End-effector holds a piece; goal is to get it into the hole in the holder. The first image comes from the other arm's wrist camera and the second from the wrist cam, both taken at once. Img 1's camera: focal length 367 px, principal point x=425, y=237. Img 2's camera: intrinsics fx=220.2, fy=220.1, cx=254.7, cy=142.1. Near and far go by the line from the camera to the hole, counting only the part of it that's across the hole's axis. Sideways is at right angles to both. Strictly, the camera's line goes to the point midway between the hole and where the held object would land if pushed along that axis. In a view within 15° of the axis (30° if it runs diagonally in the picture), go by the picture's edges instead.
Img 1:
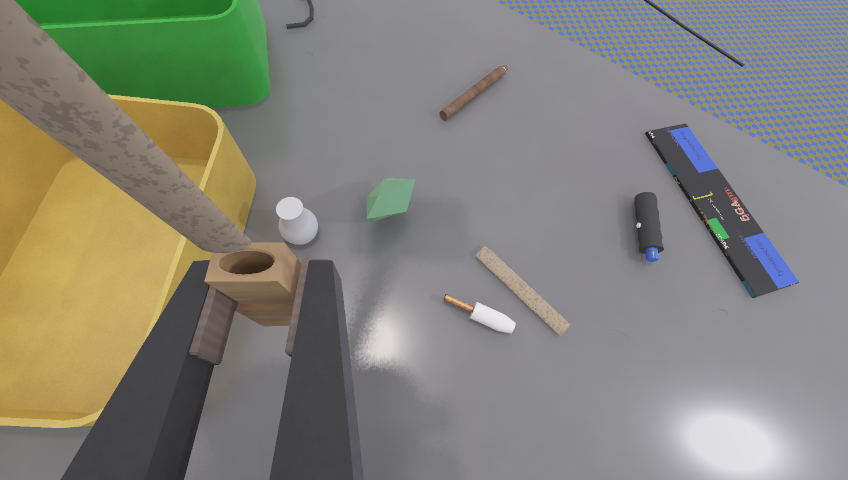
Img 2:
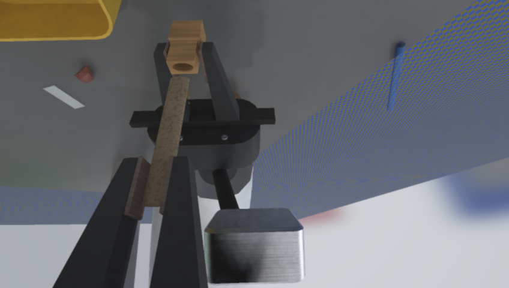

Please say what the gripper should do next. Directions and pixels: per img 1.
It's lined up and straight, so push it straight in.
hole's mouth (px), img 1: x=245, y=261
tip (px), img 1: x=224, y=243
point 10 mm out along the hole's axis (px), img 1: x=222, y=241
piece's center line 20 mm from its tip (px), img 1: x=155, y=183
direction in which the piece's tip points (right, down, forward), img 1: [0.00, 0.44, 0.90]
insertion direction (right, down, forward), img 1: [0.00, 0.44, 0.90]
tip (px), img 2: x=180, y=79
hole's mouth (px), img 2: x=182, y=67
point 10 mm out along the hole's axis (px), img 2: x=179, y=80
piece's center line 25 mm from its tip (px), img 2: x=172, y=116
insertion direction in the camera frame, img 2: [-0.03, -0.86, 0.50]
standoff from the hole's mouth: 9.1 mm
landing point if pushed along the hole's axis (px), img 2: x=182, y=67
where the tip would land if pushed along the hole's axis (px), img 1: x=245, y=261
